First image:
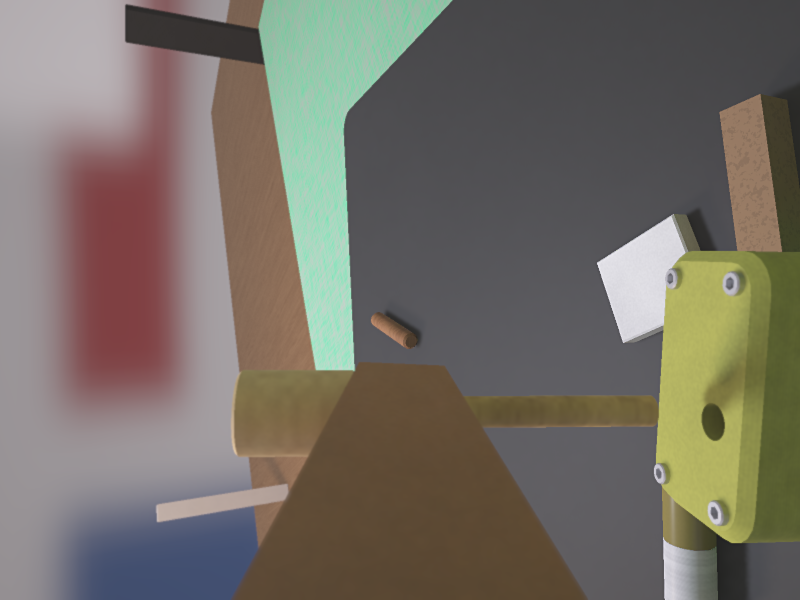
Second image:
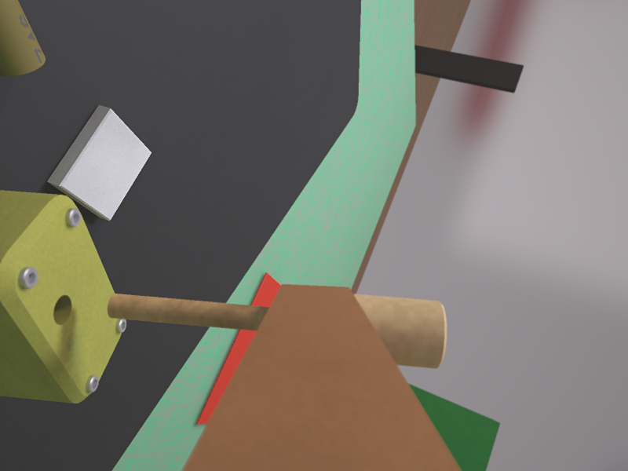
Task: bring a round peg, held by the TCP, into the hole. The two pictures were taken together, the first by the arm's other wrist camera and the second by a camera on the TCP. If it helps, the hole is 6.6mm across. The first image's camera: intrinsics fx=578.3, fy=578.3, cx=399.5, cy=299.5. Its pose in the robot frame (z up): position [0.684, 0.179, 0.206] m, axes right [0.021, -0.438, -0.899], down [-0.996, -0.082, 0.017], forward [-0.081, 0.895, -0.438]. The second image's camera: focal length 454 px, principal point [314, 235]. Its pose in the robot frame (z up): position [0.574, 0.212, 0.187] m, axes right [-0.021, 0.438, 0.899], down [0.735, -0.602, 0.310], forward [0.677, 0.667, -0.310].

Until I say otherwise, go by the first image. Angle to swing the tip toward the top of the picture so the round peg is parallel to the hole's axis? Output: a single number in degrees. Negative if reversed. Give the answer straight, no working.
0

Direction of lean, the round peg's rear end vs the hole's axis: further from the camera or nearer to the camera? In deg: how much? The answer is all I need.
0°

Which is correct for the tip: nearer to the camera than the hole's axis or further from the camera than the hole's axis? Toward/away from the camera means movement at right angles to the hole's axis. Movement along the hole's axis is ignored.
further

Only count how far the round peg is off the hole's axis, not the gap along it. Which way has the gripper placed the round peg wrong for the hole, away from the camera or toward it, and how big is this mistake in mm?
Away from the camera, 3 mm.
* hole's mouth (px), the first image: [712, 421]
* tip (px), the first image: [650, 410]
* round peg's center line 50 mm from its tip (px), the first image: [374, 412]
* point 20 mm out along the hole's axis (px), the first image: [604, 422]
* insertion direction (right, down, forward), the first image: [1.00, 0.01, 0.09]
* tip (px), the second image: [113, 305]
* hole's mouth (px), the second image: [62, 309]
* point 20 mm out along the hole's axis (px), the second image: [151, 317]
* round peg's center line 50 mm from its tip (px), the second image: [333, 325]
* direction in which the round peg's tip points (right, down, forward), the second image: [-1.00, -0.08, 0.05]
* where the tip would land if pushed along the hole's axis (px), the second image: [71, 302]
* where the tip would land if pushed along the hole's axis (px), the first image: [702, 410]

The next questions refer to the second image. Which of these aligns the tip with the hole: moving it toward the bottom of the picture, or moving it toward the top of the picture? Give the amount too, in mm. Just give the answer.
down, 2 mm
